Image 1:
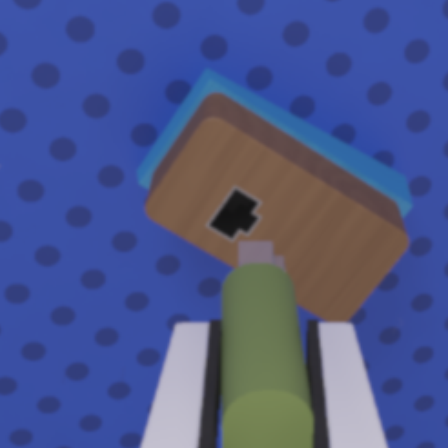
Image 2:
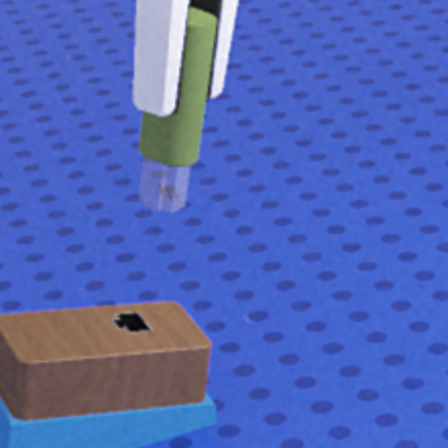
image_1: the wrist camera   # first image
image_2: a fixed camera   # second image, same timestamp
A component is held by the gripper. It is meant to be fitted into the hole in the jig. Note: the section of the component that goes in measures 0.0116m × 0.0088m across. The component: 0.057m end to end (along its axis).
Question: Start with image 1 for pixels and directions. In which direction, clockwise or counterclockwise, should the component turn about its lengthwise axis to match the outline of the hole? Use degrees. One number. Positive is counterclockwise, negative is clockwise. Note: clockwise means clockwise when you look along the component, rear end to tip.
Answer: -34
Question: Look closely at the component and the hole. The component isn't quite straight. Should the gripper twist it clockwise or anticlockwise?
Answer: clockwise
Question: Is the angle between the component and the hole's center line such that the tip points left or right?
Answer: left
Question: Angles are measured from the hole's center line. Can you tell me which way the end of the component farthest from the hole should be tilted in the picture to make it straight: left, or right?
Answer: Left
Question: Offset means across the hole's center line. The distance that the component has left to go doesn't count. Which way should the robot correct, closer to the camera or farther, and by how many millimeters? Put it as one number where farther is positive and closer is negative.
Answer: +9 mm
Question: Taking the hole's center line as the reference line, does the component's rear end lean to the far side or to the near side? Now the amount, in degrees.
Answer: near side, 3°
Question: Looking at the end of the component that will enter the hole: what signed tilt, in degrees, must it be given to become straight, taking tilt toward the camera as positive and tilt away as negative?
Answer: 3°
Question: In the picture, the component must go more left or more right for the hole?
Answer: More left
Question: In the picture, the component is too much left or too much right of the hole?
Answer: Too much right
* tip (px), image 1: [255, 267]
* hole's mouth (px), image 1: [233, 214]
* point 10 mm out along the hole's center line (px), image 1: [232, 232]
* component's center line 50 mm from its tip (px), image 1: [266, 413]
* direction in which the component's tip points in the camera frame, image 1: [-0.04, -0.35, 0.94]
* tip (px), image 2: [161, 203]
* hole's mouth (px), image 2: [133, 322]
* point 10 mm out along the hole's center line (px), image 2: [136, 291]
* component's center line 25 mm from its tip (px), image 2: [172, 122]
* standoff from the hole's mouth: 42 mm
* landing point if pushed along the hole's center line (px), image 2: [146, 337]
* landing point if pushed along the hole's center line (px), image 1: [255, 181]
